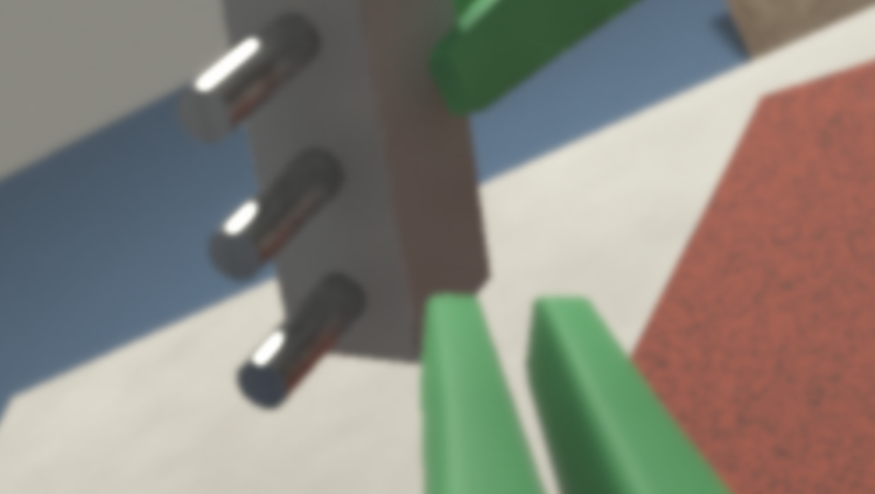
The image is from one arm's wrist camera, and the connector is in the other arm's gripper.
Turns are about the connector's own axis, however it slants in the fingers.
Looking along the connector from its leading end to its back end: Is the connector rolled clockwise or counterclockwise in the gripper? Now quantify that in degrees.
19° clockwise
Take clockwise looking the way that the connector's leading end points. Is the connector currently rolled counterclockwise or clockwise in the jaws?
Counterclockwise
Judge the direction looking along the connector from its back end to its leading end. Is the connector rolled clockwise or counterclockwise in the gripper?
Counterclockwise
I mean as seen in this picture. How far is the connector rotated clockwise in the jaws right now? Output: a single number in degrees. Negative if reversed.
19
